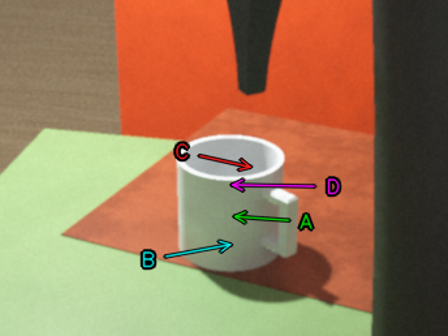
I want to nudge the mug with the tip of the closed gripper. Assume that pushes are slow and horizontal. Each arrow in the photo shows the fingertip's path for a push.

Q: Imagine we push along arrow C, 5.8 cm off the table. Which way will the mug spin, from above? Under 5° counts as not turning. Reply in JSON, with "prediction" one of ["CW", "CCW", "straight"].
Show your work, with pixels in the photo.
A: The push goes from [199, 155] to [250, 167].
In the photo, it goes mostly right.
The center of mass is at [235, 212]. Projected to the push's height, it's at [235, 186].
The push's line passes above the center of mass.
Pushing right, above the center of mass, turns it clockwise.
Answer: {"prediction": "CW"}
